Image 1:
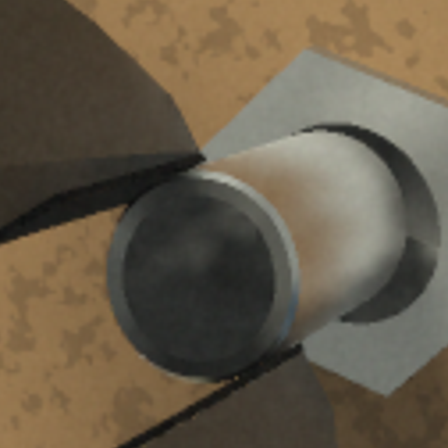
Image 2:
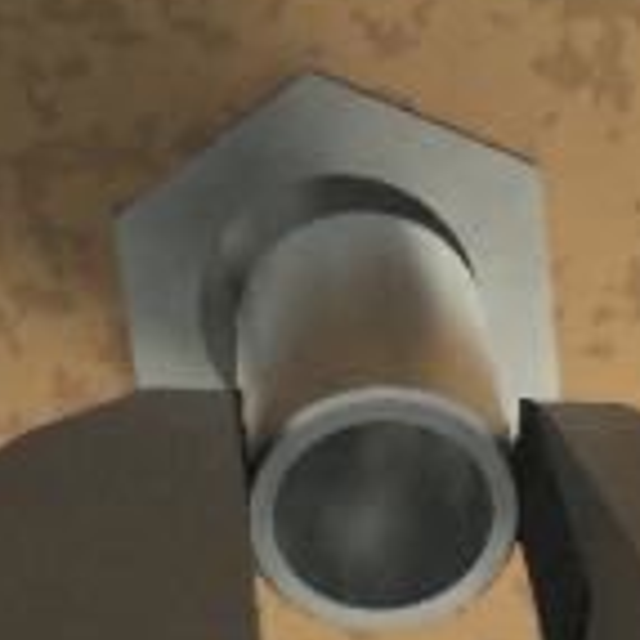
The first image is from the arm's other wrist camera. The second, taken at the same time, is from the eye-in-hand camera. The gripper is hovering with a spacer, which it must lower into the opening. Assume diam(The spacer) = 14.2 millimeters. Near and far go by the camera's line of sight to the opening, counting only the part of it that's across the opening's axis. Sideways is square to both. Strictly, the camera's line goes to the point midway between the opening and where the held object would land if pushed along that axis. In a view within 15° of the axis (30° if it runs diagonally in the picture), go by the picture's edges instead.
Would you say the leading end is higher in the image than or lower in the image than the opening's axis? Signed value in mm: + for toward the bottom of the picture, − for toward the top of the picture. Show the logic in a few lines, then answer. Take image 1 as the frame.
Leading end at (321, 221), opening at (346, 224)
Gap along the axis ≈ 2.7 mm
Pushed straight in, it lands at (337, 211)
Its miss has a component of 15.5 px toward the top of the picture
Scale that way ≈ 12.54 px/mm
Offset = 15.5 / 12.54 = 1.2 mm
=> -1.2

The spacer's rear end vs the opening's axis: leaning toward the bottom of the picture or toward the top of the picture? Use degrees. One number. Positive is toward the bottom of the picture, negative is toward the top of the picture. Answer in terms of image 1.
-4

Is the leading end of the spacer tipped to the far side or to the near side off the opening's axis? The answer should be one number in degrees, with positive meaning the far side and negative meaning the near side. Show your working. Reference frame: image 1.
Leading end at (321, 221)
20 mm back along its center line: (209, 273)
If it were straight, that would be at (180, 314)
The difference has a component of 43.4 px to the near side
At about 12.22 px/mm, that's 43.4 / 12.22 = 3.6 mm
Its rear end leans asin(3.6 / 20) = 10° that way, so its leading end points to the far side
=> 10

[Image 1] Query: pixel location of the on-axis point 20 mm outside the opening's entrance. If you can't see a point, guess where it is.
(211, 315)

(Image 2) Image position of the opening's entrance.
(338, 312)

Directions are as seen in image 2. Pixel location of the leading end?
(358, 325)

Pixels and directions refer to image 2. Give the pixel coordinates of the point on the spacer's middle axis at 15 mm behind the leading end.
(374, 451)

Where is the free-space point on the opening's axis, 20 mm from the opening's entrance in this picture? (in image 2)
(332, 417)

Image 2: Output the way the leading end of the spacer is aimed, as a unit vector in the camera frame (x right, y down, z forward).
[0.01, -0.48, 0.88]

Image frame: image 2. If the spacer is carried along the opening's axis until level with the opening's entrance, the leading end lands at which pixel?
(359, 312)
